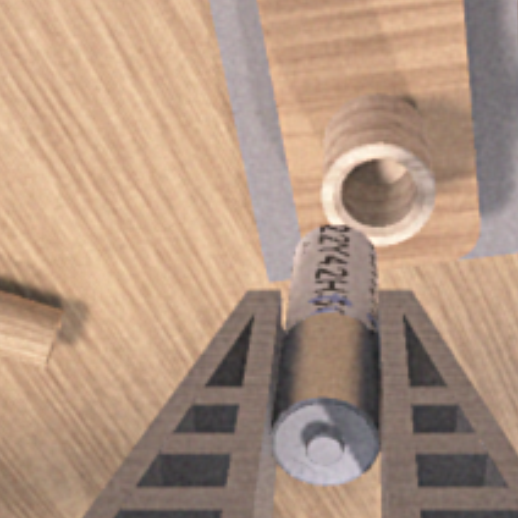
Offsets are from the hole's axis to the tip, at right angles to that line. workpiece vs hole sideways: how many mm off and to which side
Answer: 8 mm, left

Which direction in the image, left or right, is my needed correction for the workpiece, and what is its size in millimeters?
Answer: Right, 8 mm

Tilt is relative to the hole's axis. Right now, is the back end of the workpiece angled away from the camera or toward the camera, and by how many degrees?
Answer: Toward the camera, 3 degrees

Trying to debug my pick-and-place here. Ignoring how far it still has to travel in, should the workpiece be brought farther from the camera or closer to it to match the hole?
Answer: Farther

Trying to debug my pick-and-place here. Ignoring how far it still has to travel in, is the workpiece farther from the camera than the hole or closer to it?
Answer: Closer
